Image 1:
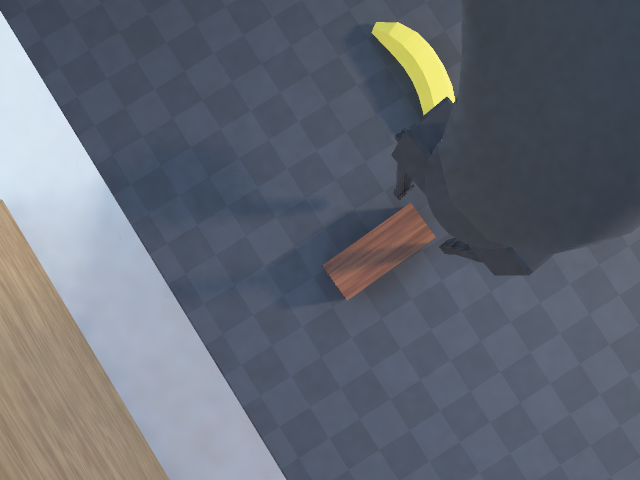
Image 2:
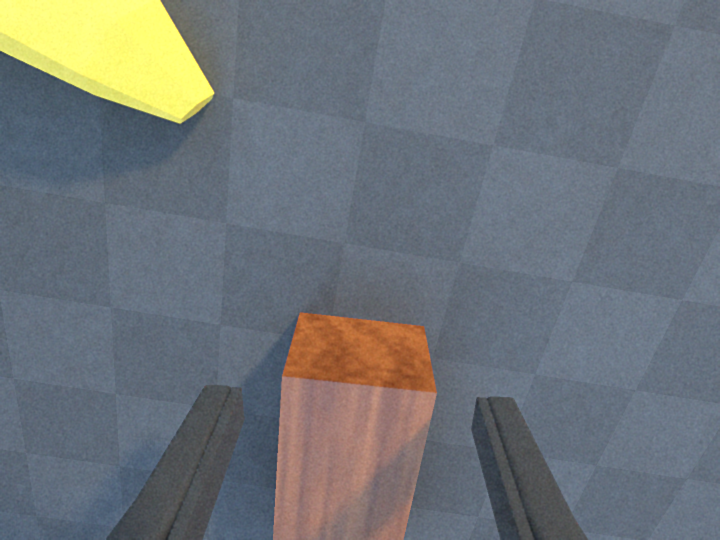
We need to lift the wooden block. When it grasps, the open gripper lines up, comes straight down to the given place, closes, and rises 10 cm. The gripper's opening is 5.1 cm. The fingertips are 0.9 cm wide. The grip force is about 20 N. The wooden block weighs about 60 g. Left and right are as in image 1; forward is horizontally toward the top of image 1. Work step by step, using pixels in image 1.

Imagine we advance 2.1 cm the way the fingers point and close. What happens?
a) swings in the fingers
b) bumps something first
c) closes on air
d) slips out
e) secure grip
Open fingertips: (399, 200) and (437, 244)
Their height above the table: 1.5 cm
Way in: clear.
The fingers overlap it by 1.5 cm from their tips.
Width at the pads: 3.6 cm
Once gripped, the pads press on it head-on.
Weight: about 60 g
Center of mass: (377, 252), 4.5 cm horizontally from the middle of where it's gripped
The pads can hold that.
Answer: e
